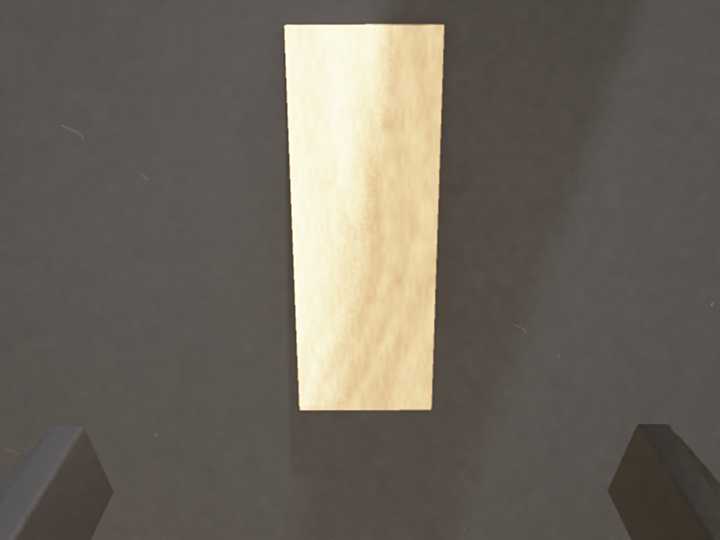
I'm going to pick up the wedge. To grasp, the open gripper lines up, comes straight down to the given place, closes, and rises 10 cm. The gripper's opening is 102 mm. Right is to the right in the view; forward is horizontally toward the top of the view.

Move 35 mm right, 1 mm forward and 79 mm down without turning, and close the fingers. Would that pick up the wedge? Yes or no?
No

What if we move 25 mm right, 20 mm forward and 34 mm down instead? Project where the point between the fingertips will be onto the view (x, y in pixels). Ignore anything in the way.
(465, 281)

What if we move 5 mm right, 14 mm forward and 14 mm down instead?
(385, 358)

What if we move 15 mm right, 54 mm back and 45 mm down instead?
(405, 446)

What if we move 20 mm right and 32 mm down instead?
(437, 350)

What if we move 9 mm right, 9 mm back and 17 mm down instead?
(397, 419)

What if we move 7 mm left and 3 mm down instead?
(324, 444)

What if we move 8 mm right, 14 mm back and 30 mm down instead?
(388, 394)
